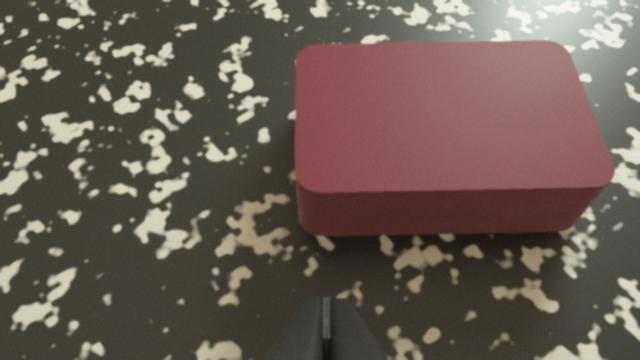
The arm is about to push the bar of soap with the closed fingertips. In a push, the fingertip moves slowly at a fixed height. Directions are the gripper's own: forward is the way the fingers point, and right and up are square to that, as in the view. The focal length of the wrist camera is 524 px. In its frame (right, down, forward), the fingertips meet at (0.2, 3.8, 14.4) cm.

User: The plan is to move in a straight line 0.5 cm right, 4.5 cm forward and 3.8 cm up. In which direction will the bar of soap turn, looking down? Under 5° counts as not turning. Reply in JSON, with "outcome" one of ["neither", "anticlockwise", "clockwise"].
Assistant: {"outcome": "clockwise"}

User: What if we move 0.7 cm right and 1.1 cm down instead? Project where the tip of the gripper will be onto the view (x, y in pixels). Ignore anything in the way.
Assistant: (352, 353)
